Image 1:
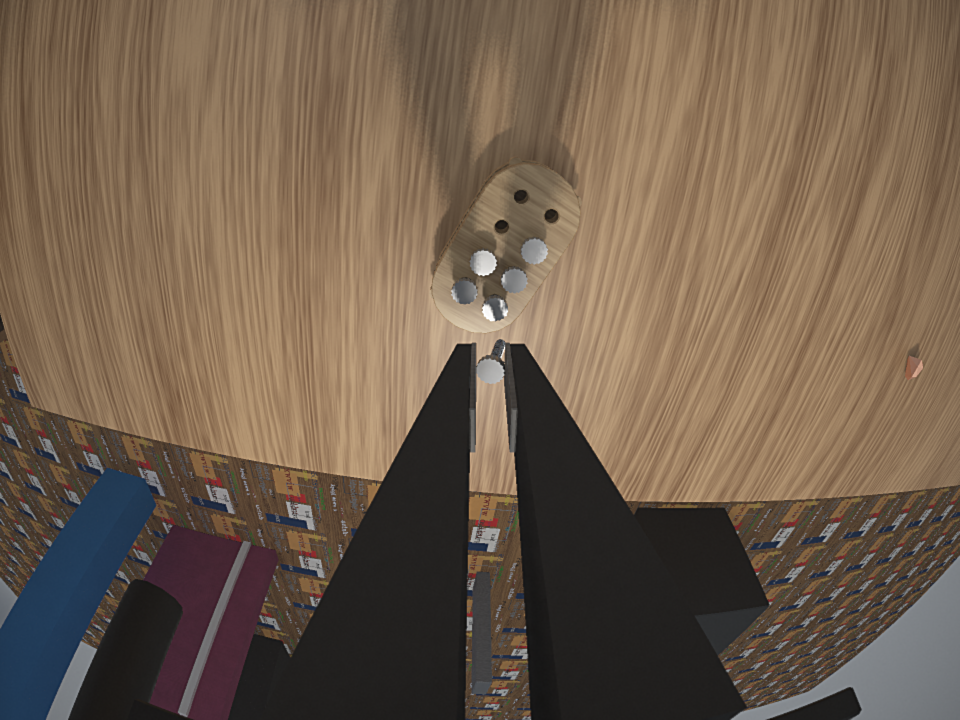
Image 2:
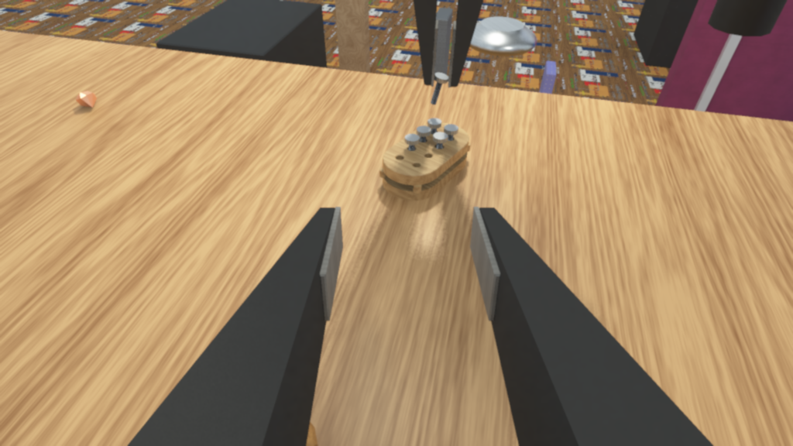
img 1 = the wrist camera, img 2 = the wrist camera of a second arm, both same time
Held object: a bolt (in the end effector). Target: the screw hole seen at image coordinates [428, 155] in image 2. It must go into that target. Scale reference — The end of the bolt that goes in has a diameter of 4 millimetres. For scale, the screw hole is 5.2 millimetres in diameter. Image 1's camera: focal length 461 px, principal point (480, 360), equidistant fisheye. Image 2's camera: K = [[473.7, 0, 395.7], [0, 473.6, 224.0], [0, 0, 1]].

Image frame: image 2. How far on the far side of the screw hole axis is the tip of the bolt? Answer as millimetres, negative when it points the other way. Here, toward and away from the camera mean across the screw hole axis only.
39.4
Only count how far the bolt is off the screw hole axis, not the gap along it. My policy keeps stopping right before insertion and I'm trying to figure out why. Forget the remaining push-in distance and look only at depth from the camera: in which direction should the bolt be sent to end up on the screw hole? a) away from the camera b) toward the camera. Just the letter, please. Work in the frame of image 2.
b
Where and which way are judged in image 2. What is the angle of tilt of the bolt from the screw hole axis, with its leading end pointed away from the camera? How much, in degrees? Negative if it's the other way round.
1
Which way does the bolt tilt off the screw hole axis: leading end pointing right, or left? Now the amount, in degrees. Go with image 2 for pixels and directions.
12° left
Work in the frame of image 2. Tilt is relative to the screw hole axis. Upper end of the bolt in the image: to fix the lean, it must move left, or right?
left
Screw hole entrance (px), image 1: (501, 227)
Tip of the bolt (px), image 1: (500, 343)
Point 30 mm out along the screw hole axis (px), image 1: (506, 249)
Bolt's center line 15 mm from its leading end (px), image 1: (493, 363)
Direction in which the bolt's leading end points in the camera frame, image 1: [0.21, -0.48, 0.85]
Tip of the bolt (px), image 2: (433, 103)
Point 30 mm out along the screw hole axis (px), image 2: (431, 112)
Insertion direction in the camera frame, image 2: [-0.02, 0.75, 0.66]
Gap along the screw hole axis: 16.2 mm
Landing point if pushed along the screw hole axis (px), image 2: (431, 124)
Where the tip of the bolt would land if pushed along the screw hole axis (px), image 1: (499, 324)
